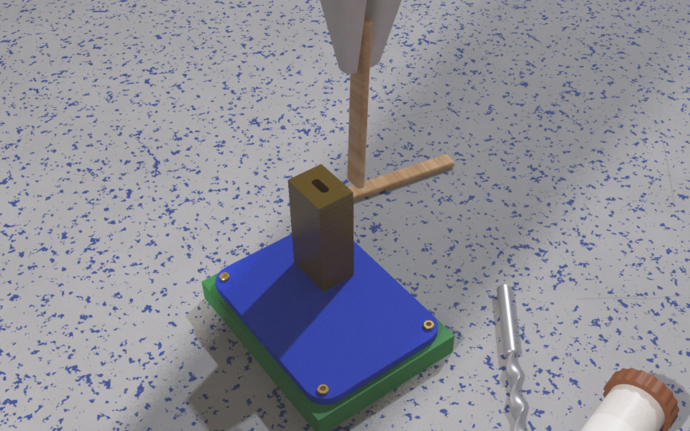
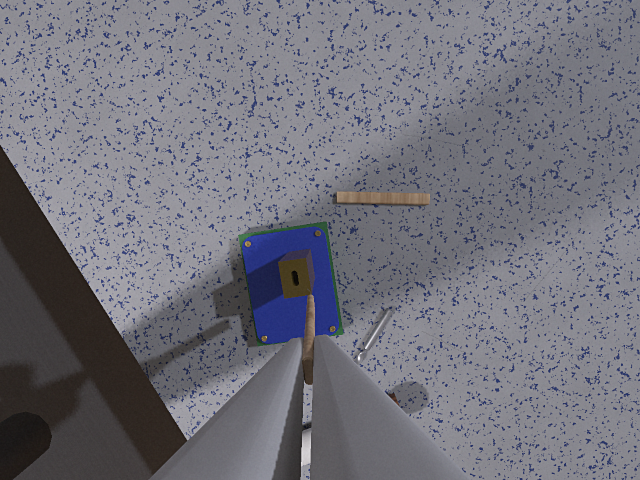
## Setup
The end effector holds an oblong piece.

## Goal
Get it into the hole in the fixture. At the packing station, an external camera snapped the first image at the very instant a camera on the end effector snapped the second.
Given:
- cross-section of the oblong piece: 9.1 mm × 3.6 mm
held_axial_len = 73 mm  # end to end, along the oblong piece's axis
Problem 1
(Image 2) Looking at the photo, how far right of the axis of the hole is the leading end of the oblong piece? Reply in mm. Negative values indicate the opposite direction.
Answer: 12.9

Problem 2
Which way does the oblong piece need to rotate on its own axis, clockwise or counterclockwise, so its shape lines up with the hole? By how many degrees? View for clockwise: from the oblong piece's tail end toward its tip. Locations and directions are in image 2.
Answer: 2 deg counterclockwise

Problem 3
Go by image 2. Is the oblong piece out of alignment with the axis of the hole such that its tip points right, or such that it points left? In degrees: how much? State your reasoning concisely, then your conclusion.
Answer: Tip at x=311, y=302
50 mm back along its center line: x=309, y=340
If it were straight, that would be at x=304, y=341
The difference has a component of 4.9 px right
At about 2.57 px/mm, that's 4.9 / 2.57 = 1.9 mm
Its tail end leans asin(1.9 / 50) = 2° that way, so its tip points left
So: 2 deg left

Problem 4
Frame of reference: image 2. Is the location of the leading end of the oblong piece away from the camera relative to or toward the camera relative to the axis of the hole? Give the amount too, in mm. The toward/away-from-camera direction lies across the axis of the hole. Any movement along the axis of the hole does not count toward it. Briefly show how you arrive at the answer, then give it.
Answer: Image 2: tip at x=311, y=302, hole at x=295, y=278
Image 1: tip at x=355, y=182, hole at x=320, y=185
Let g be the gap along the axis, d the offset away from image 2's camera, and s the offset to the right in image 2
s ≈ 12.9 mm
In image 2 it looks 7.9 mm out along the axis: 0.24 g + 0.96 d - 0.15 s = 7.9
In image 1 it looks 0.7 mm out along the axis: 0.75 g - 0.65 d + 0.09 s = 0.7
Solving: g = 6.8 mm, d = 8.5 mm
So: 8.5 mm away

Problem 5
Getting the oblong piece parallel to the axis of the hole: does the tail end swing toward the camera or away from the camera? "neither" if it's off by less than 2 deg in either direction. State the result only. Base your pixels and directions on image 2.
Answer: neither

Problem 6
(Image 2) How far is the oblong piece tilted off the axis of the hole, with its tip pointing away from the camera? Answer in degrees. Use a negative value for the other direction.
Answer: 1
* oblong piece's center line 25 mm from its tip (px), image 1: x=357, y=130
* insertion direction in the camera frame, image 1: [0.01, 0.73, 0.68]
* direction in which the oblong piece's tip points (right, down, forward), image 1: [-0.02, 0.75, 0.66]
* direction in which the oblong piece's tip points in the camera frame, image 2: [-0.02, -0.08, 1.00]
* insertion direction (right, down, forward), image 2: [0.02, -0.08, 1.00]
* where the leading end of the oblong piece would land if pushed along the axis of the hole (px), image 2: x=311, y=298
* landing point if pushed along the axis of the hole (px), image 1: x=355, y=195
